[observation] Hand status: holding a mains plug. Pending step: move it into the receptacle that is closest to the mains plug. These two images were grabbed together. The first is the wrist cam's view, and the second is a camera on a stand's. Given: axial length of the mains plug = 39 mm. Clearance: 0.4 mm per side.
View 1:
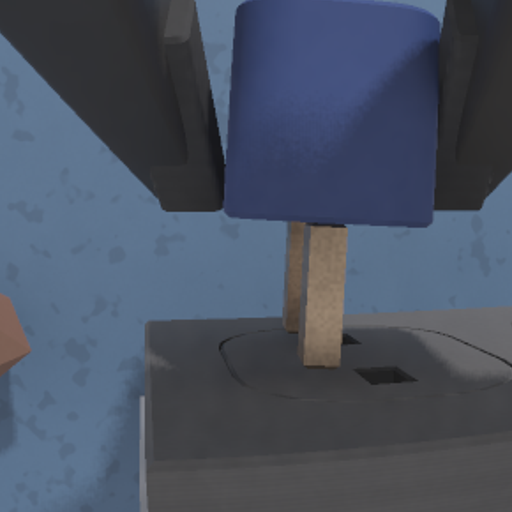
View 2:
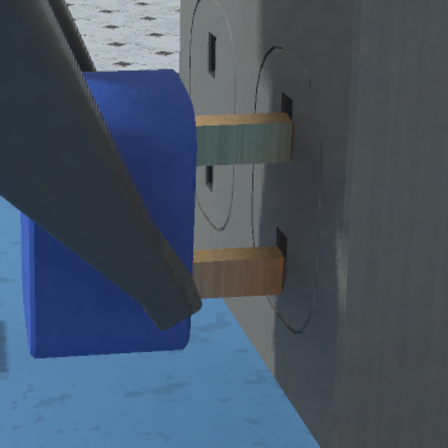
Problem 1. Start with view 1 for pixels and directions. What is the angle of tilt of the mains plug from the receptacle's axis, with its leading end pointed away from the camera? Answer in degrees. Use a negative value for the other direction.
-1
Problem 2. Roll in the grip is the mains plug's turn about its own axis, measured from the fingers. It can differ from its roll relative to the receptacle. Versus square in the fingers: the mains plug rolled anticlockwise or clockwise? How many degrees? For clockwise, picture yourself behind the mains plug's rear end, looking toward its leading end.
8 degrees anticlockwise
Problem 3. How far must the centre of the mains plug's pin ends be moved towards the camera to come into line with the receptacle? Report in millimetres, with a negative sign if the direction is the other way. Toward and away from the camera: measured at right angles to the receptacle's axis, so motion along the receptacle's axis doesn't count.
-2
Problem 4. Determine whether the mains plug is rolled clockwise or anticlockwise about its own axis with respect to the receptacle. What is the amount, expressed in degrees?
6 degrees clockwise
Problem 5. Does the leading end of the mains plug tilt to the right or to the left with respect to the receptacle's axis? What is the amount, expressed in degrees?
3 degrees left
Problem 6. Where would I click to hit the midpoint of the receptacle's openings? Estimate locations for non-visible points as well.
[357, 355]
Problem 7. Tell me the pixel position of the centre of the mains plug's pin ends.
[306, 345]
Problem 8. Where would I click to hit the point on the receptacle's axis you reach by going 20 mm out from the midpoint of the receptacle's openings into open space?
[358, 201]
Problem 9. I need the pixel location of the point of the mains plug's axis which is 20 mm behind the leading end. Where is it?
[314, 189]
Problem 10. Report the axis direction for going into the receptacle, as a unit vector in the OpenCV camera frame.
[0.00, 1.00, 0.04]
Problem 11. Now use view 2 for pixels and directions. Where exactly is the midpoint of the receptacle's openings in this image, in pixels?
[283, 189]
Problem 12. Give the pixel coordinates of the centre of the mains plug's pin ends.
[286, 205]
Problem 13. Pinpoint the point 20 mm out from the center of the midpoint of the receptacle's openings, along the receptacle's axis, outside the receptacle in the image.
[157, 196]
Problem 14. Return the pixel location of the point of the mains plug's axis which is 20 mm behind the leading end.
[155, 211]
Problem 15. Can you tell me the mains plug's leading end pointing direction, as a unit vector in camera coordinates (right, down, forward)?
[0.99, -0.04, 0.14]
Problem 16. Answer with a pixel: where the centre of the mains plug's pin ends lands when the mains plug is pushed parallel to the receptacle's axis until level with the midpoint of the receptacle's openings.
[296, 204]
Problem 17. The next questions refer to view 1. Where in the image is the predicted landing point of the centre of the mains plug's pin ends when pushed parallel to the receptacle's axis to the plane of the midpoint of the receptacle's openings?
[306, 357]
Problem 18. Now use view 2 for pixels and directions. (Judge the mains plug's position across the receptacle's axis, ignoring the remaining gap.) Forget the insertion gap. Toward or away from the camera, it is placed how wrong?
Too much toward the camera
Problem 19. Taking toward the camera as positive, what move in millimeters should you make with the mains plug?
-6 mm
